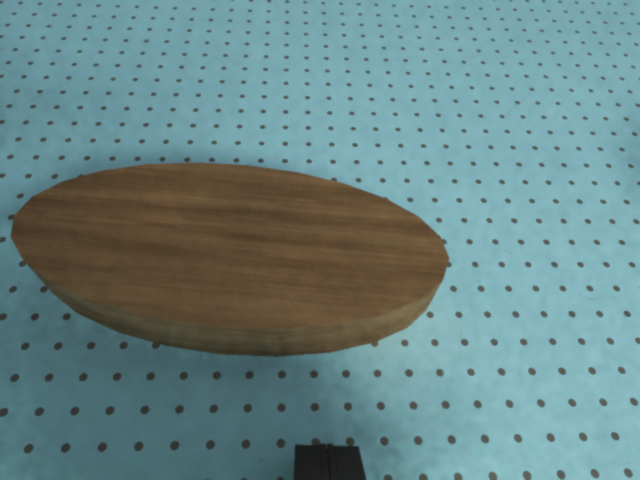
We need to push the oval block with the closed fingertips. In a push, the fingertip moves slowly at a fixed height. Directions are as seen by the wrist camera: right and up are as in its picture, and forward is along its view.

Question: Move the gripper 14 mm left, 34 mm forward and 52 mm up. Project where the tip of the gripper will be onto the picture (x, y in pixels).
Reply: (287, 285)

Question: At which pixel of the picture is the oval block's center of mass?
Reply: (234, 255)

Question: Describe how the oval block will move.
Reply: It slides, and turns counterclockwise by about 10° (seen from above).
